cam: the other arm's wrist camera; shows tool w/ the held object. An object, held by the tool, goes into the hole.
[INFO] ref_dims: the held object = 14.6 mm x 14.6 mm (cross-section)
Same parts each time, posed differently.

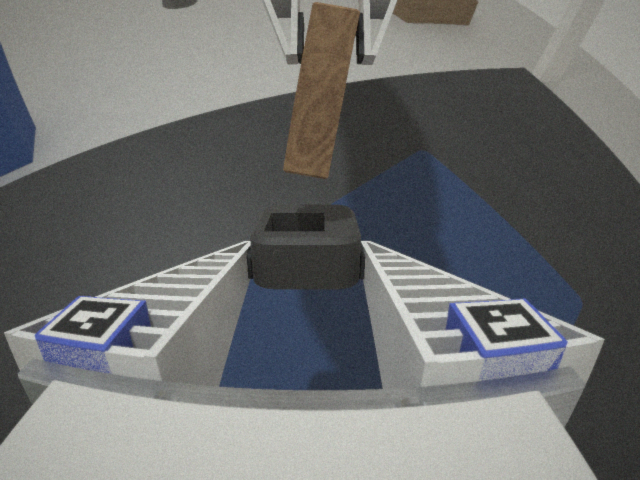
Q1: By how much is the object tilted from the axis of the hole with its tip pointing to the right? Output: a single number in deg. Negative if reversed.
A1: -10
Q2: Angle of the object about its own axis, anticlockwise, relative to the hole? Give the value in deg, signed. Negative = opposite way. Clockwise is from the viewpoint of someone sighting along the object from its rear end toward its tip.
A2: 0
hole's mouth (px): x=295, y=221
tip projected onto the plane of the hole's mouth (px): x=306, y=218
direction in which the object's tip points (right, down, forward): [-0.18, 0.91, 0.38]

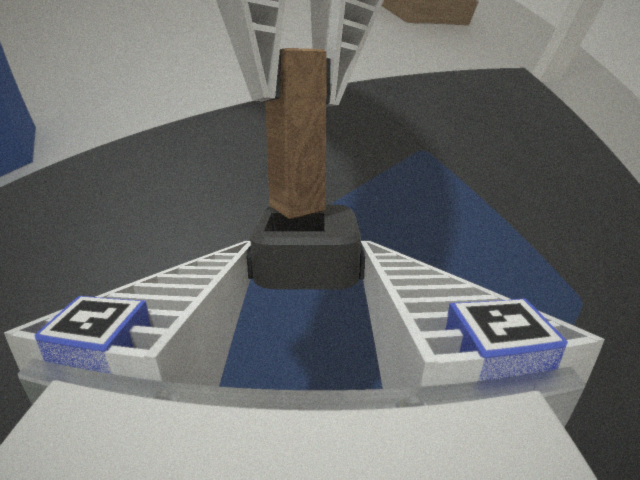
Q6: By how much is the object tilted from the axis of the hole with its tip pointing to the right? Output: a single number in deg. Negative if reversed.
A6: 0
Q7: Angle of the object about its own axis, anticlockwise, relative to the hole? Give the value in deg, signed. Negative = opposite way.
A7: 34
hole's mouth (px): x=295, y=221
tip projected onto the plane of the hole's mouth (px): x=297, y=216
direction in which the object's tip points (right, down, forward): [0.00, 0.90, 0.44]

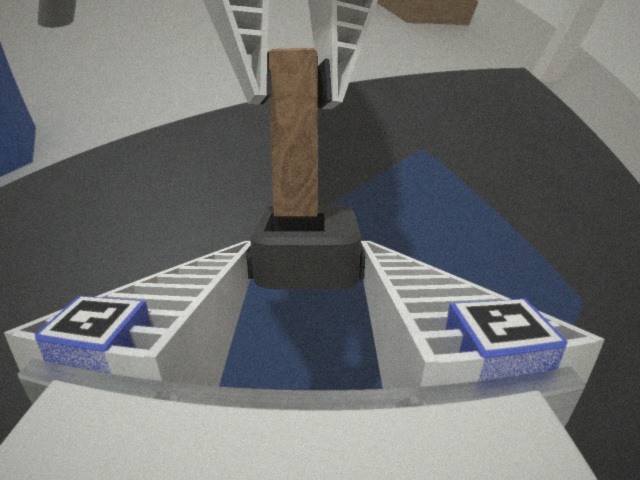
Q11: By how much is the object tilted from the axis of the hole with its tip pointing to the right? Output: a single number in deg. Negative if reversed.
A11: 0
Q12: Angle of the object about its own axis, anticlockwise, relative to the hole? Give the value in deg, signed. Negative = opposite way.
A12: -1
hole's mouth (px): x=295, y=221
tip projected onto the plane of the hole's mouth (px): x=297, y=217
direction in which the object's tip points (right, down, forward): [0.00, 0.92, 0.39]

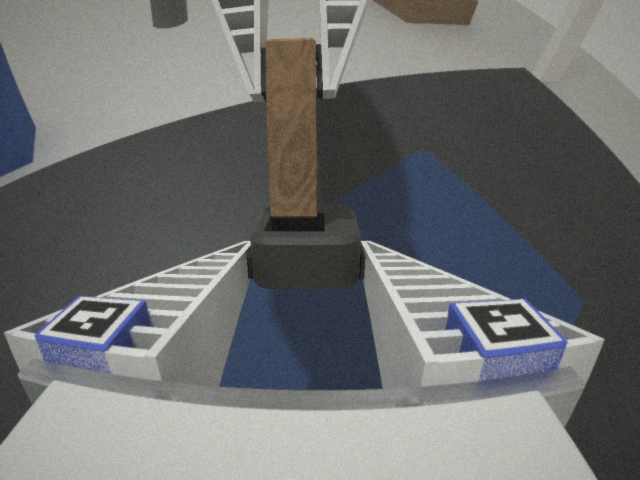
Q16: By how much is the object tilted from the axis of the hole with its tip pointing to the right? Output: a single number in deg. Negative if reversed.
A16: 0
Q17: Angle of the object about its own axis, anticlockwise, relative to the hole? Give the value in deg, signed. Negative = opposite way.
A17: 0
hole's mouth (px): x=295, y=221
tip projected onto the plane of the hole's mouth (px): x=295, y=223
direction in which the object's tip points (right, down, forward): [0.00, 0.93, 0.37]

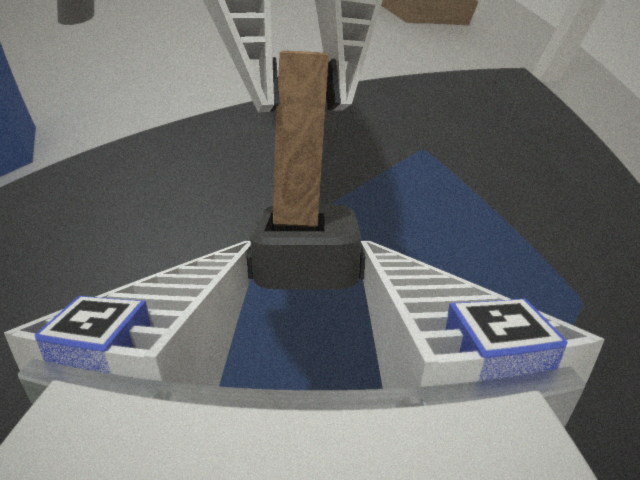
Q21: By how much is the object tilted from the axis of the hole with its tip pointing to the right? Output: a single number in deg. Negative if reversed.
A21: -4
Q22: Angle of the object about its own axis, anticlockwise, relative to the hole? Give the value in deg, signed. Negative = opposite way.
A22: 2
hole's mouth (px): x=295, y=221
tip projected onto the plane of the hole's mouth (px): x=295, y=221
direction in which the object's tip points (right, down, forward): [-0.06, 0.93, 0.37]

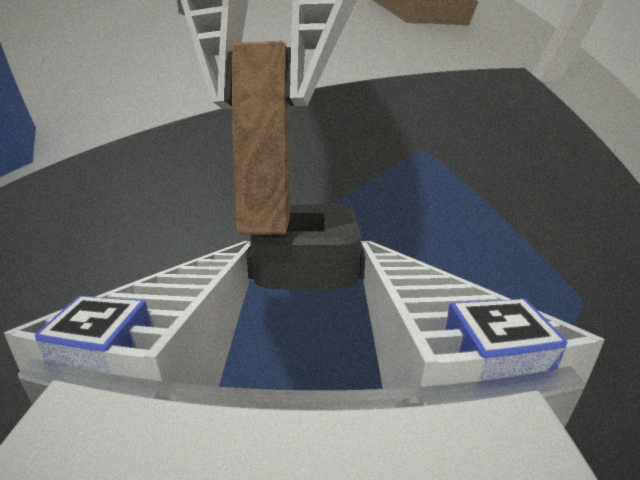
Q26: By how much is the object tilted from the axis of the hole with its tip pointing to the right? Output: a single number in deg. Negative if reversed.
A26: -1
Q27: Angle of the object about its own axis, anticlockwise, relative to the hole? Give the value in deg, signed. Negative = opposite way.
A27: 1
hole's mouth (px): x=295, y=221
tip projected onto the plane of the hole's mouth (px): x=265, y=234
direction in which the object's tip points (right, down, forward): [-0.01, 0.95, 0.32]

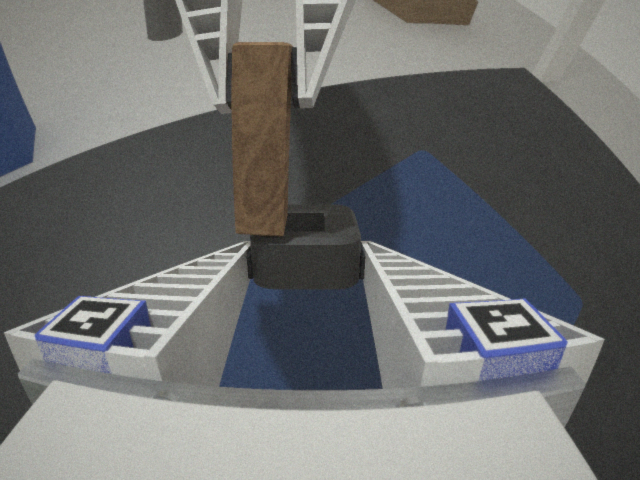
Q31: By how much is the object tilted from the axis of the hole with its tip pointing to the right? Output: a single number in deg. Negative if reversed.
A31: -3
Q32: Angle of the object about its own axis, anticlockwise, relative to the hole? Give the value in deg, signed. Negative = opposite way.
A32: 0
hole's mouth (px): x=295, y=221
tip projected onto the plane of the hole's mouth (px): x=263, y=232
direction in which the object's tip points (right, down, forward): [-0.06, 0.87, 0.49]

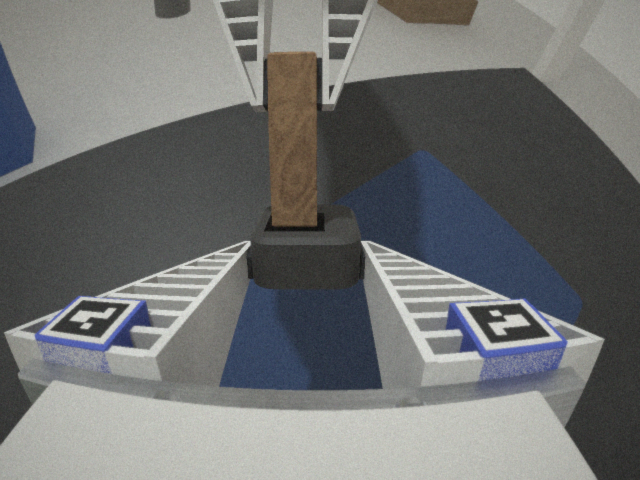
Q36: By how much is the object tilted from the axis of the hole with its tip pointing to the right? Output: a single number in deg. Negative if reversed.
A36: 0
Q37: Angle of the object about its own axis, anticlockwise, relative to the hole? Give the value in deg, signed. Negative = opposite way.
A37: 0
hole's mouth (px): x=295, y=221
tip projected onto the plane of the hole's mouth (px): x=295, y=221
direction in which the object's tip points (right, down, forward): [0.00, 0.93, 0.37]
